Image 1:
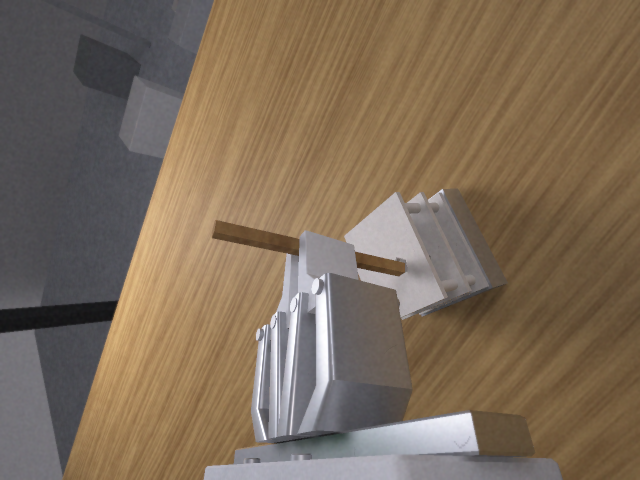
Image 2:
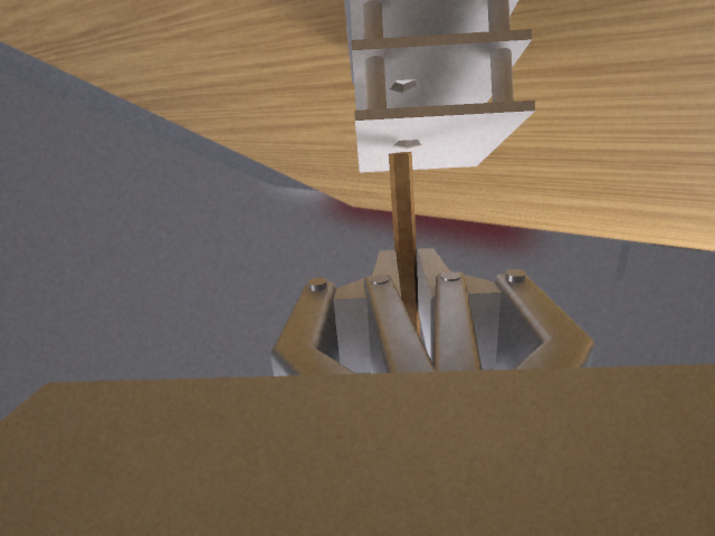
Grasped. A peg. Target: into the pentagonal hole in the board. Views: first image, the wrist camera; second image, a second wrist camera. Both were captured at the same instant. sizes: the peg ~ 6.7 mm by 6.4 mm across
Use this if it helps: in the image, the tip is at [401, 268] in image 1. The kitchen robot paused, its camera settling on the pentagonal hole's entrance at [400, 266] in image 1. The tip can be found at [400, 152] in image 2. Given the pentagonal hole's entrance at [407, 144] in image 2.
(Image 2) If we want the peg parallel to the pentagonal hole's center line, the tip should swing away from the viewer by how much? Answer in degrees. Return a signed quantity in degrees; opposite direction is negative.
19
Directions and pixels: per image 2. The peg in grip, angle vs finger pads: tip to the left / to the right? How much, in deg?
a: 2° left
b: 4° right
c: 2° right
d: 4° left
a
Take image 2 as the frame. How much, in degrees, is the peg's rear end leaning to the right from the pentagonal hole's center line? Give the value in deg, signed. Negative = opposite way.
0
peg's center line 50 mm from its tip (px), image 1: [295, 245]
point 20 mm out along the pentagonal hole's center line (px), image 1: [367, 271]
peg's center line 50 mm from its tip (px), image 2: [409, 311]
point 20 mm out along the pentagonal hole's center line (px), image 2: [410, 213]
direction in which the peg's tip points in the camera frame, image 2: [-0.09, -0.94, -0.32]
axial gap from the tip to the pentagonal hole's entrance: 3 mm
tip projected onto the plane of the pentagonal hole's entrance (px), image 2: [399, 142]
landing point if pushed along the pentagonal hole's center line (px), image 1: [405, 267]
